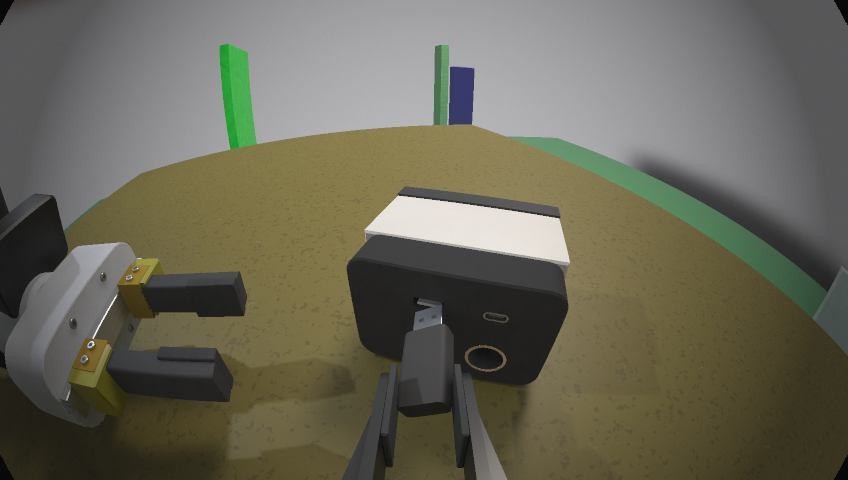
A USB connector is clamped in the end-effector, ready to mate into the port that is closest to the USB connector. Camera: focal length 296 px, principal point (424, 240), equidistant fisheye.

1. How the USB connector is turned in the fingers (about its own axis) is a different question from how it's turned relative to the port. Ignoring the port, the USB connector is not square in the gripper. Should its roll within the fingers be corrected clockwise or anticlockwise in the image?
Clockwise
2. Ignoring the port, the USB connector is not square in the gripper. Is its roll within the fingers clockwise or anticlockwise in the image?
Anticlockwise
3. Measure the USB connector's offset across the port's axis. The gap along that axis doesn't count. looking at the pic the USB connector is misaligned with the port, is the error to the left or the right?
to the right
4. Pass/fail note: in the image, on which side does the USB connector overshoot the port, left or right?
Right
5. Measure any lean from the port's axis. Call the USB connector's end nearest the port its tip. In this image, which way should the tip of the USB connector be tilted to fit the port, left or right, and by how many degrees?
Right, 13 degrees
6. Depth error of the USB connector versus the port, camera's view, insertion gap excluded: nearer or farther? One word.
farther
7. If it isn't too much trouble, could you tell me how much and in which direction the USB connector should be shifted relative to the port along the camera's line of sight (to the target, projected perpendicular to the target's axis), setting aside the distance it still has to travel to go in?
1 mm toward the camera
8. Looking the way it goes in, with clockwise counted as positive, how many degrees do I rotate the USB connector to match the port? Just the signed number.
+26
